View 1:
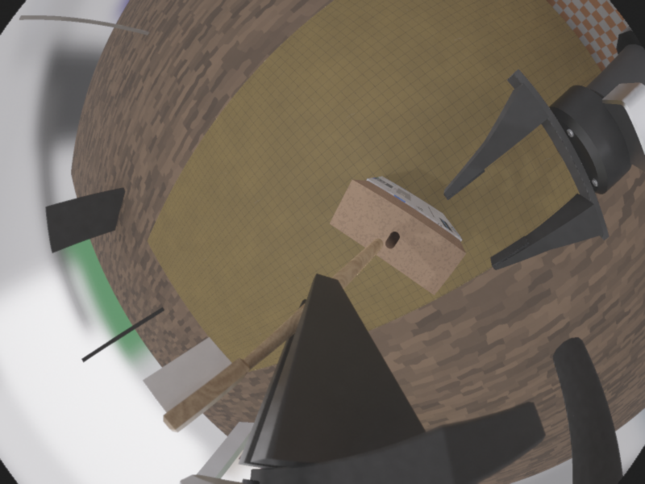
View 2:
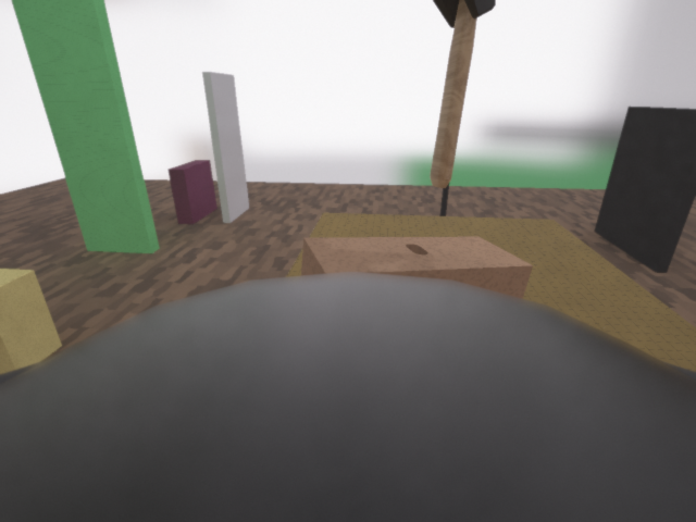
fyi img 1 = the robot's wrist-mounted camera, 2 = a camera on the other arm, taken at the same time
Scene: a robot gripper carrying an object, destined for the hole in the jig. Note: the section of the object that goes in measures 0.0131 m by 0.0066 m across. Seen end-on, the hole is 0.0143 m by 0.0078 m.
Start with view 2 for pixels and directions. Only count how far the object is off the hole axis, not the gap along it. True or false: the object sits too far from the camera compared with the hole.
True
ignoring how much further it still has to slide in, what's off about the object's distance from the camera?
it's too far
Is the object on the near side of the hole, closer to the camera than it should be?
No
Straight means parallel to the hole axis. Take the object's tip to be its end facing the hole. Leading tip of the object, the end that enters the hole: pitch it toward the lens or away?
Away
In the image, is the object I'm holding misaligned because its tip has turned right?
Yes
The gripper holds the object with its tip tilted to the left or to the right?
The tip is tilted to the right.
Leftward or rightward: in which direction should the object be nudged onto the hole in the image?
Leftward
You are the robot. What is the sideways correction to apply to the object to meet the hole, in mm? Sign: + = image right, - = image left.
-4.6 mm
